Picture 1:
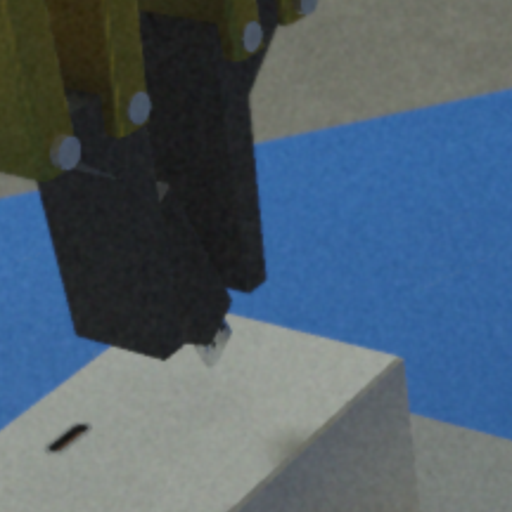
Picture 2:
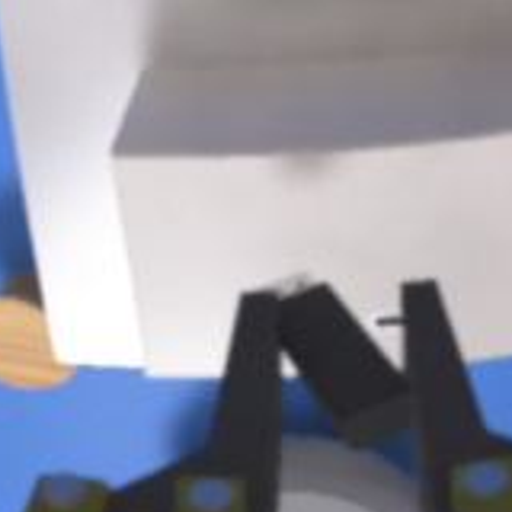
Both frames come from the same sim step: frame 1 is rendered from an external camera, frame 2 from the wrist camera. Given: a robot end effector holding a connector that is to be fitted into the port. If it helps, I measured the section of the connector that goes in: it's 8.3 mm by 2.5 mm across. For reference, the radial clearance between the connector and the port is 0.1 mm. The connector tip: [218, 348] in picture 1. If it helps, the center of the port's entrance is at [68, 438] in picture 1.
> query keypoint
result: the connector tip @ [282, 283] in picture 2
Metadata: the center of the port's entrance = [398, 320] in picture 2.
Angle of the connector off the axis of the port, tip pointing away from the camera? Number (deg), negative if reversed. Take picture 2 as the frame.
0.0

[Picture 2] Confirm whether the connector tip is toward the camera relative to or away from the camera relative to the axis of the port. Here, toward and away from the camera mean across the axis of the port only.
toward

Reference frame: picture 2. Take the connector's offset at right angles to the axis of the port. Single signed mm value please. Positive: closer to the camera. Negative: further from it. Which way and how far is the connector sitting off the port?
20

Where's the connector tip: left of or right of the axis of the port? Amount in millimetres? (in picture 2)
left, 18 mm

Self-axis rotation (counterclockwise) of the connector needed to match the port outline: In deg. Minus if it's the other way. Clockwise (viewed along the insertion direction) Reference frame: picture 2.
-8.3

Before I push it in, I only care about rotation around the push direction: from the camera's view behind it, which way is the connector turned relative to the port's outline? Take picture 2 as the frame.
Counterclockwise

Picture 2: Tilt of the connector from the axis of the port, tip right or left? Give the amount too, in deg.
left, 21.6°

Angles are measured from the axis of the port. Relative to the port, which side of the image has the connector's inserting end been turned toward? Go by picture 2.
Left

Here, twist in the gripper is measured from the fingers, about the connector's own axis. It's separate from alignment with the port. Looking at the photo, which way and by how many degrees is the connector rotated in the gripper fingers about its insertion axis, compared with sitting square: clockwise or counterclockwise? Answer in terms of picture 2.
counterclockwise, 8.4°

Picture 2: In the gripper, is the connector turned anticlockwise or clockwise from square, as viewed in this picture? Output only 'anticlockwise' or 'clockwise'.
anticlockwise

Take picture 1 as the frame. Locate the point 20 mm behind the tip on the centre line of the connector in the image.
[174, 270]

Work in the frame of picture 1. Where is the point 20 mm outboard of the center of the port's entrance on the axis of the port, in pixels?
[45, 335]

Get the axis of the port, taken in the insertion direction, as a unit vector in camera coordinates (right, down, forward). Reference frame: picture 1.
[0.08, 0.85, 0.52]

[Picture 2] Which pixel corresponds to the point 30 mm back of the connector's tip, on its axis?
[365, 398]

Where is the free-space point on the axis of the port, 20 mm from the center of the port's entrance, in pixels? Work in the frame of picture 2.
[409, 394]

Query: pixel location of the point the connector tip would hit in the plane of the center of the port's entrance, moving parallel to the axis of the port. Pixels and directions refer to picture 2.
[283, 240]

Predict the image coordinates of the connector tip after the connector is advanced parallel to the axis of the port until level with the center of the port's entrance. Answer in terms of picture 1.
[228, 409]

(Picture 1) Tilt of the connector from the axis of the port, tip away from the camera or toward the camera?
away

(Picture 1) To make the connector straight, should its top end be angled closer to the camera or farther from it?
It should be angled farther from the camera.

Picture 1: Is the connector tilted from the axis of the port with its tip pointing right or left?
right
